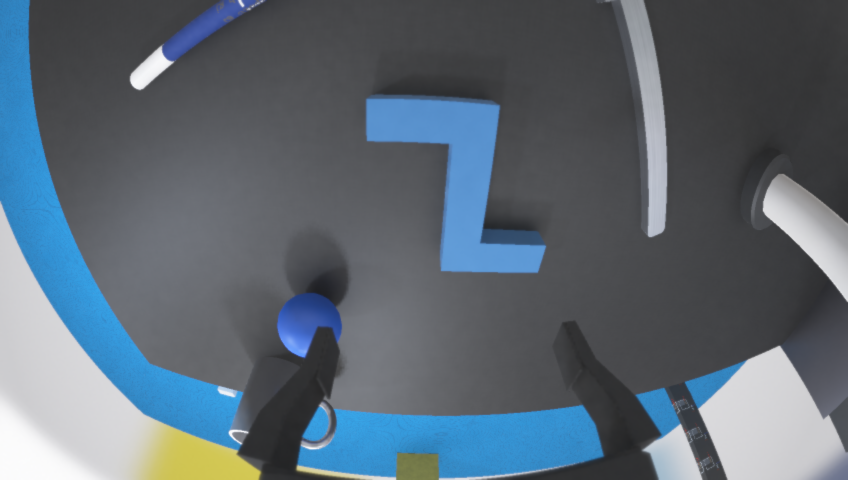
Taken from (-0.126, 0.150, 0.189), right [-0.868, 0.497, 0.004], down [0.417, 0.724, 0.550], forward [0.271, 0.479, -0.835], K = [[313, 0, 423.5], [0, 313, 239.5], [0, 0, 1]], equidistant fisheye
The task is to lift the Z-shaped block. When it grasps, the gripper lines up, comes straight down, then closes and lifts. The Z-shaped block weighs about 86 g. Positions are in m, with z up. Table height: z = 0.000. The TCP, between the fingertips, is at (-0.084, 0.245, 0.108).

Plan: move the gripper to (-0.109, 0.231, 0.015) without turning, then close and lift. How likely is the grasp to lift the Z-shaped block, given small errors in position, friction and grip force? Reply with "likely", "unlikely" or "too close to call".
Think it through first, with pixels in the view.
Open fingertips: (385, 192) and (537, 192)
Their height above the table: 0.015 m
Way in: clear.
The fingers overlap it by 0.004 m from their tips.
Width at the pads: 0.024 m
Once gripped, the pads press on it head-on.
Weight: about 86 g
Center of mass: (465, 191), 0.002 m horizontally from the middle of where it's gripped
The pads can hold that.
Answer: likely

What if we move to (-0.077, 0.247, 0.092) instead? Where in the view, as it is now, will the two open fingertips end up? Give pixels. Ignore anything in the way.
(334, 320) and (533, 317)

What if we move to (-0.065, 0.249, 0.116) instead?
(308, 369) and (523, 369)

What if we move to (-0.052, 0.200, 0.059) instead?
(261, 232) and (440, 230)

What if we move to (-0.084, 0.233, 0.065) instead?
(339, 260) and (525, 258)

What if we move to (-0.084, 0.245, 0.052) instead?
(356, 260) and (525, 258)

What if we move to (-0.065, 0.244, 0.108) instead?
(304, 348) and (516, 349)

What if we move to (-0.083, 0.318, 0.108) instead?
(420, 409) and (576, 395)

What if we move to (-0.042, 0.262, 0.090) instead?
(306, 351) and (479, 354)
